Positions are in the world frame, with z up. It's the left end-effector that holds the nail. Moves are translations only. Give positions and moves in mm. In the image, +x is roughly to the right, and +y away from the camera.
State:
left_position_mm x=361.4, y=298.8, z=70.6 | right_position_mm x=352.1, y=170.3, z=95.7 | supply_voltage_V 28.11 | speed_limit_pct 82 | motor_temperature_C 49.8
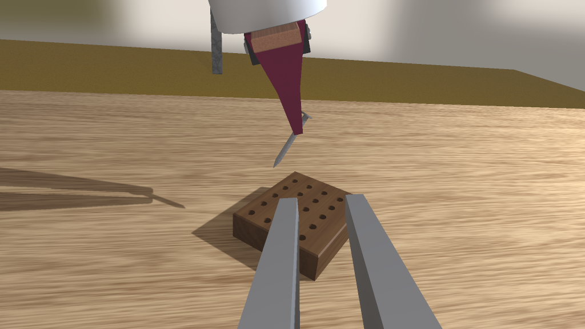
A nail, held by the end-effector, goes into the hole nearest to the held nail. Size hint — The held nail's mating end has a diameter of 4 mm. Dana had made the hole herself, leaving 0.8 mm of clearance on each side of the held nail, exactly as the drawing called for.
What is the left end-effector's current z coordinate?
70.6
